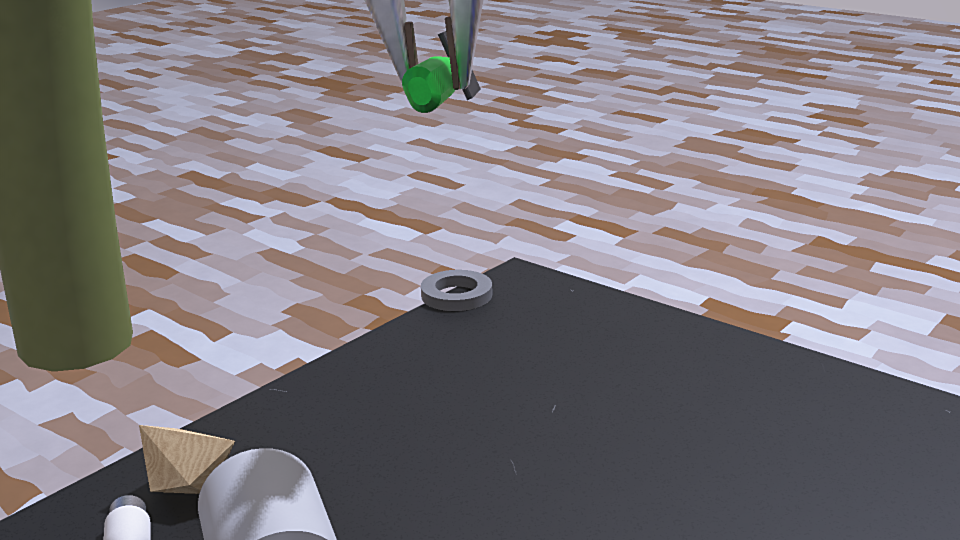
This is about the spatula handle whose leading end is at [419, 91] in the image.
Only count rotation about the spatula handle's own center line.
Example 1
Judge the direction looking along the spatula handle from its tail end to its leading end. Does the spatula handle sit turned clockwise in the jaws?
Yes

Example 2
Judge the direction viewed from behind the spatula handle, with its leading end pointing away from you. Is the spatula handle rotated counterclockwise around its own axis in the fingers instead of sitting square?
No

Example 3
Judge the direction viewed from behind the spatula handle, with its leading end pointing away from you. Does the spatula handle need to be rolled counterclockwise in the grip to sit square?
Yes
